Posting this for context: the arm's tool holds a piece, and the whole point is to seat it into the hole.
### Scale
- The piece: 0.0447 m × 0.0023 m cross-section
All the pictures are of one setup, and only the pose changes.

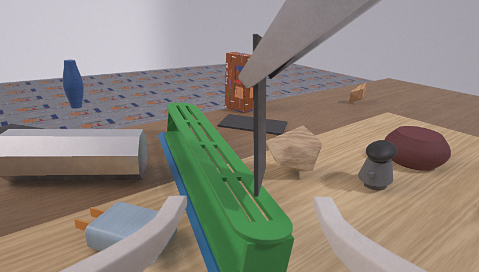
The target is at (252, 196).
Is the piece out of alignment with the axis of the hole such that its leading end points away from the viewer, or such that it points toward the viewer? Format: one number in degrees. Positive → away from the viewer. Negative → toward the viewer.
-5
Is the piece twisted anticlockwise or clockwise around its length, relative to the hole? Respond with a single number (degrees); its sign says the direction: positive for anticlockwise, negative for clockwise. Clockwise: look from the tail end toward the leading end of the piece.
-30
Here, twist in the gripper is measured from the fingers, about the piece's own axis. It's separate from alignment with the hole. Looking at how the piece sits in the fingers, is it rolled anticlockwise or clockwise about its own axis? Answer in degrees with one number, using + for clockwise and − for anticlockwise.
-9
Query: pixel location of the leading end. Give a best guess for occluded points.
(260, 180)
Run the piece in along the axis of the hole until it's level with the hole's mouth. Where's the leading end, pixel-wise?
(258, 193)
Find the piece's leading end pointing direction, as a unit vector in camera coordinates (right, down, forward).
[0.02, 0.97, 0.24]

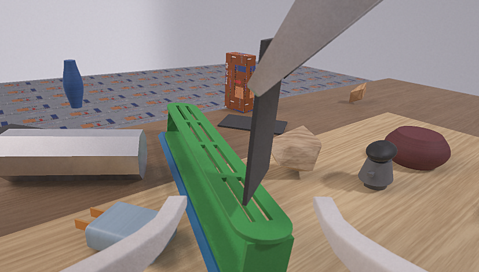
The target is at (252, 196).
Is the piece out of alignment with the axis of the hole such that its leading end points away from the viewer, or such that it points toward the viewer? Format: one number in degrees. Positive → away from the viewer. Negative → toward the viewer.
+2
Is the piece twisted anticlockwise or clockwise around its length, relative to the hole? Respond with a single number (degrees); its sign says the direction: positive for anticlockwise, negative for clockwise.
-39
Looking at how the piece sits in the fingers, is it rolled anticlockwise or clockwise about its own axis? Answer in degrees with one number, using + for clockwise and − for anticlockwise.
0
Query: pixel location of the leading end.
(256, 185)
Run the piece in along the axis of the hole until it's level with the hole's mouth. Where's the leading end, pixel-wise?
(254, 198)
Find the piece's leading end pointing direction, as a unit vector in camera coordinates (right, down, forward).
[-0.10, 0.92, 0.37]

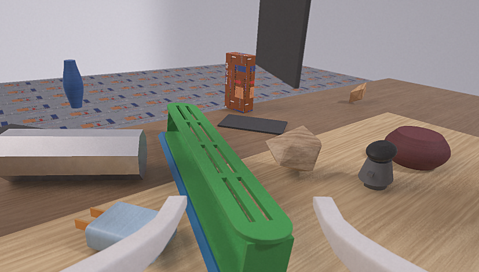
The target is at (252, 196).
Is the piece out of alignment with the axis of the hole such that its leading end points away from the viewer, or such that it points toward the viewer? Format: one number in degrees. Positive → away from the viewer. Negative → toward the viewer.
+7
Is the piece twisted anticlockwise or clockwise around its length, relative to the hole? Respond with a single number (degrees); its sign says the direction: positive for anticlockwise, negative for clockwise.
0
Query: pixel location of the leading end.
(274, 75)
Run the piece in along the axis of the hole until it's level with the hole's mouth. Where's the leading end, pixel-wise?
(252, 196)
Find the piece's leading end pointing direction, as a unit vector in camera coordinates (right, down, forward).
[-0.06, 0.90, 0.44]

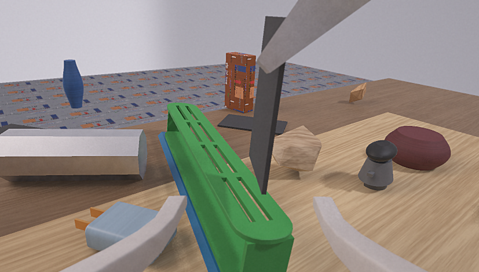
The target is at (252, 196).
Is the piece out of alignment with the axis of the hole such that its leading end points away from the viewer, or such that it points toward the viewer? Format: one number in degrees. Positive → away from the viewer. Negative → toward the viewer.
+1
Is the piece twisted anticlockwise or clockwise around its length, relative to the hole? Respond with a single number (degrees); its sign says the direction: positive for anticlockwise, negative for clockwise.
-15
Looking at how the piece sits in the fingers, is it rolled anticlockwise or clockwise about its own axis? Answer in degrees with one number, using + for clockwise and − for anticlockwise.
-18
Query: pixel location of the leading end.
(256, 172)
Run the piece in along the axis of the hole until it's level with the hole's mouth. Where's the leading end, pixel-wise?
(251, 201)
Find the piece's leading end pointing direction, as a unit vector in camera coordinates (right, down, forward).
[-0.10, 0.93, 0.35]

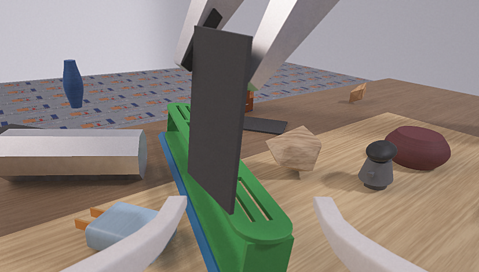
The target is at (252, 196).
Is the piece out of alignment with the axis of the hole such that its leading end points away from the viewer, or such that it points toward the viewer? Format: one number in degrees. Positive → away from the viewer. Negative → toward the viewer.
+1
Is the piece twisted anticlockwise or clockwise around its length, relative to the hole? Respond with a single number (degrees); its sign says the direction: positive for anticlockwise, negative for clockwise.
+13
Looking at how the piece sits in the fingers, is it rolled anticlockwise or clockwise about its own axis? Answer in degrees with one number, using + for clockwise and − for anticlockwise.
+11
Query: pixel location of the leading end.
(208, 191)
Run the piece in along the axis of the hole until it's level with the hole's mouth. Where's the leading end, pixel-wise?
(206, 206)
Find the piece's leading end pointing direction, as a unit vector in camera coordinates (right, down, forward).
[-0.10, 0.93, 0.36]

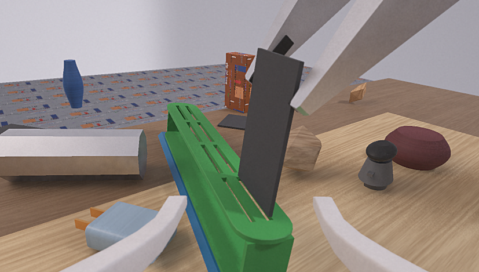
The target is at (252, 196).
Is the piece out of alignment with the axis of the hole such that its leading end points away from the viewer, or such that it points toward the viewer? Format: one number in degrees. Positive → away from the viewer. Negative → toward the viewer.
0
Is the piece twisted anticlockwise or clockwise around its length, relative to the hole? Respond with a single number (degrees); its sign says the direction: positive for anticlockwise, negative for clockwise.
0
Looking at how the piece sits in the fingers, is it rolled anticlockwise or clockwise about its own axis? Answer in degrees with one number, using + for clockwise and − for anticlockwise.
0
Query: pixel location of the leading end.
(253, 194)
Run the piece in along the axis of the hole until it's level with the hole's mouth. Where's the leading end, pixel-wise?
(252, 196)
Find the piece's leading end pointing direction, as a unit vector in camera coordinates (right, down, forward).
[-0.14, 0.93, 0.34]

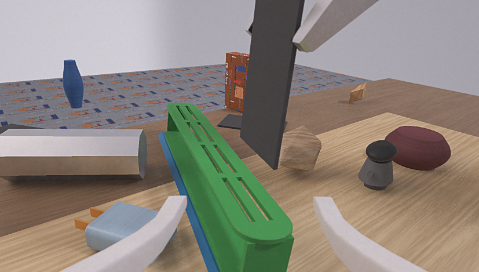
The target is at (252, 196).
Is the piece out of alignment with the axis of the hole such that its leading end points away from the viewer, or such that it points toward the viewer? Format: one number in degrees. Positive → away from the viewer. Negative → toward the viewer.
0
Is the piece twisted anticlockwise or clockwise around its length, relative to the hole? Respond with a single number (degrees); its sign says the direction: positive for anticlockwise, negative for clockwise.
0
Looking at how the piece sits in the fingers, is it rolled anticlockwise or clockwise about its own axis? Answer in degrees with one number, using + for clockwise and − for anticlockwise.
0
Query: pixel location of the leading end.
(256, 151)
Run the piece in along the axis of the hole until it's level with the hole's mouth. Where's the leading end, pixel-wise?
(248, 196)
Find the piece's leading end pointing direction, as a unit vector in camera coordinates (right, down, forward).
[-0.11, 0.94, 0.33]

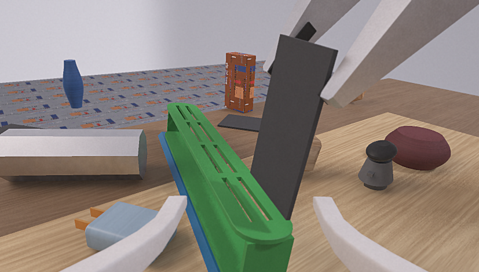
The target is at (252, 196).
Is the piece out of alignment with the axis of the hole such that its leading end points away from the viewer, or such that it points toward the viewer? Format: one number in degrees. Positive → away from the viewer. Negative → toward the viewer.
+1
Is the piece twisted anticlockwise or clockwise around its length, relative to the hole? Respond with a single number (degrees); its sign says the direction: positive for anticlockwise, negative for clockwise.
0
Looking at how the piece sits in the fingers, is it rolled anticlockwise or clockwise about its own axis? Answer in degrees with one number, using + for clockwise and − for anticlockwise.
0
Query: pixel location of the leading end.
(267, 194)
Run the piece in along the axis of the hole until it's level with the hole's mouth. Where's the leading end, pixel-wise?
(264, 209)
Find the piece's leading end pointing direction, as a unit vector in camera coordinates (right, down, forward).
[-0.18, 0.91, 0.36]
